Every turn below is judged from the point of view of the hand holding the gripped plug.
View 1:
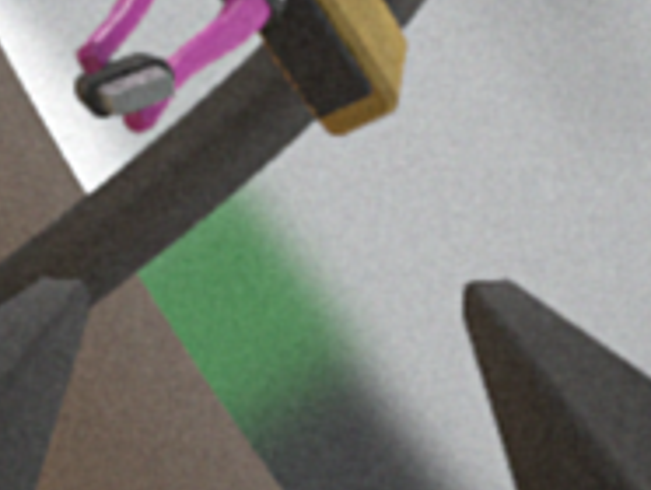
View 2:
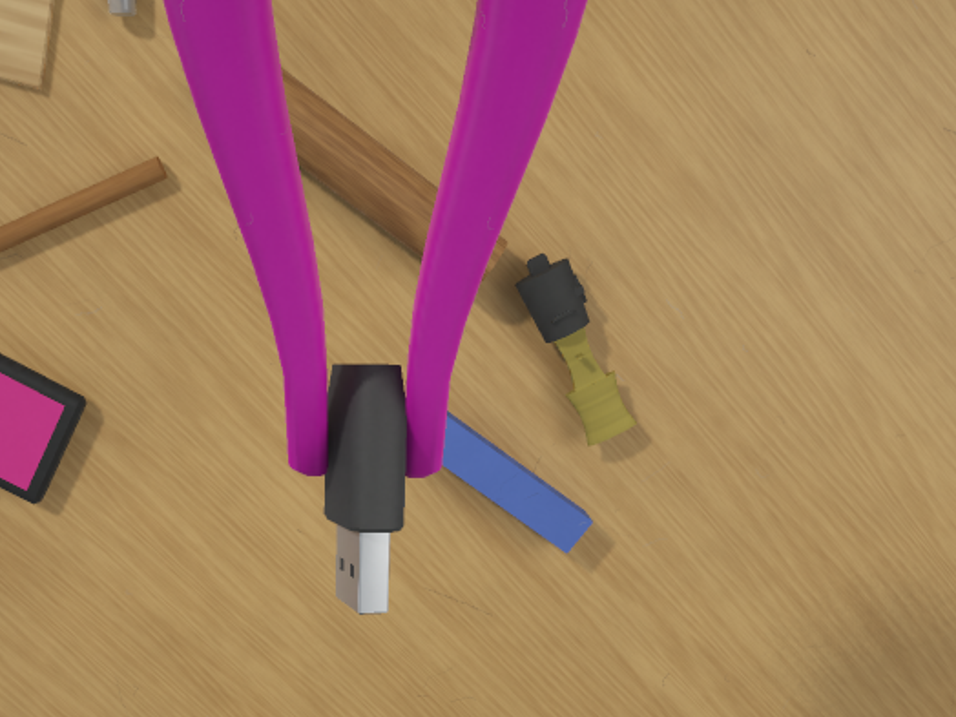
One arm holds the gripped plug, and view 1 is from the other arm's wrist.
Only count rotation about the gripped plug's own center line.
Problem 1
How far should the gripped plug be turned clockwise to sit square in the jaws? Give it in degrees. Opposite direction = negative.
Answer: 18
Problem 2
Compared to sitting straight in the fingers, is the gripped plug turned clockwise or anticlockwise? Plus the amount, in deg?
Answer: 18 degrees anticlockwise
